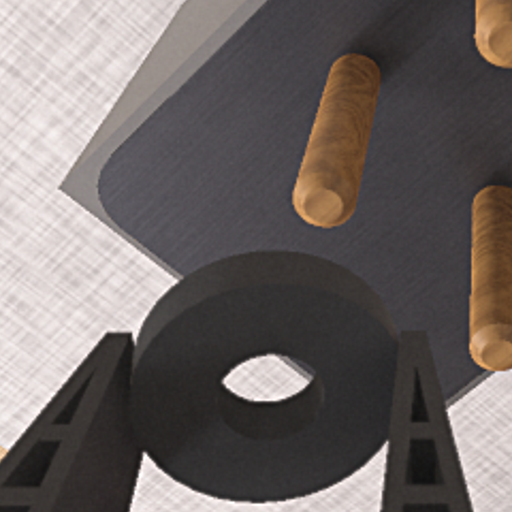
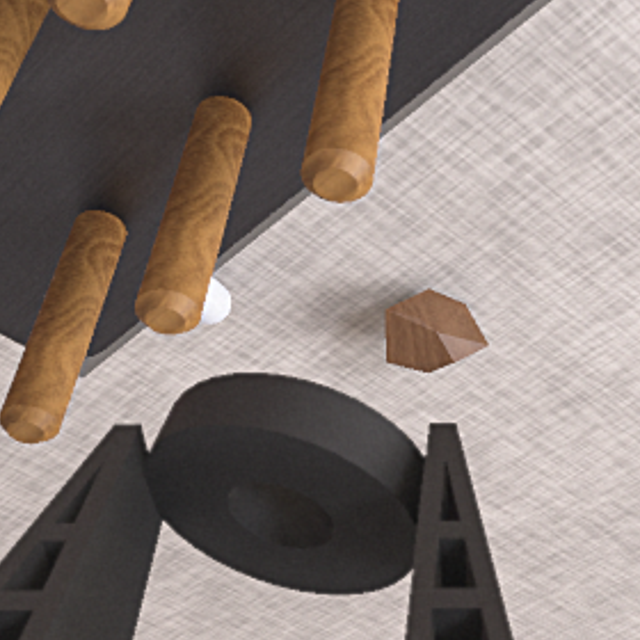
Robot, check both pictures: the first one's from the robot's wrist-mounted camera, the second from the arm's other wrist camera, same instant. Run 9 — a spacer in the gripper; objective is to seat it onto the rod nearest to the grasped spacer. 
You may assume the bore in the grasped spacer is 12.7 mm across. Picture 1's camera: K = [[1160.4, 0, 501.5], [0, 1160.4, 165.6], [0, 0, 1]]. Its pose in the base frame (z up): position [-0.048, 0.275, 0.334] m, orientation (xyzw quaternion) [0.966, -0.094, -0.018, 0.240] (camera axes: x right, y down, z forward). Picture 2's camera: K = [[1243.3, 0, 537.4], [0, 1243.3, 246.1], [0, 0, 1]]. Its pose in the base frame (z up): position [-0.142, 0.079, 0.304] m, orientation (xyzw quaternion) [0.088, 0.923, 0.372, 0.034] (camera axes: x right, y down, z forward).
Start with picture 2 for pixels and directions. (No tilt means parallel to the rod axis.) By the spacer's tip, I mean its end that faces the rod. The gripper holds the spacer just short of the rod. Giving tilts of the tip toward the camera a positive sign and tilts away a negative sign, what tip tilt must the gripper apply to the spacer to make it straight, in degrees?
-3°
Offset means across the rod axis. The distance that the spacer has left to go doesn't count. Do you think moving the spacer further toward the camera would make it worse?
No
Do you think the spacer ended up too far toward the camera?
No
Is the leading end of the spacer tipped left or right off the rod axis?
Right
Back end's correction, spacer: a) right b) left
a
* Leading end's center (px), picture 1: (268, 360)
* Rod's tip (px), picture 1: (323, 205)
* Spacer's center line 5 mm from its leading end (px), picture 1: (270, 385)
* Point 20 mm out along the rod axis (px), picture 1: (306, 273)
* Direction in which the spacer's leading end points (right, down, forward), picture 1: [-0.21, -0.45, 0.87]
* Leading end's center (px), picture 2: (302, 462)
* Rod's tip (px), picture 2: (335, 185)
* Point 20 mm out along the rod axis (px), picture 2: (318, 285)
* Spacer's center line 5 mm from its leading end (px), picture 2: (288, 497)
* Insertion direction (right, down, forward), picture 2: [0.00, -0.69, 0.72]
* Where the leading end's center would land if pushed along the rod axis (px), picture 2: (344, 204)
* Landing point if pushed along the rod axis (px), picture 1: (316, 186)
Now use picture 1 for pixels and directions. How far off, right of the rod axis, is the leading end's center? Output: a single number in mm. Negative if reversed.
-1.9
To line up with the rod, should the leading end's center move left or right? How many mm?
Right, 1.9 mm
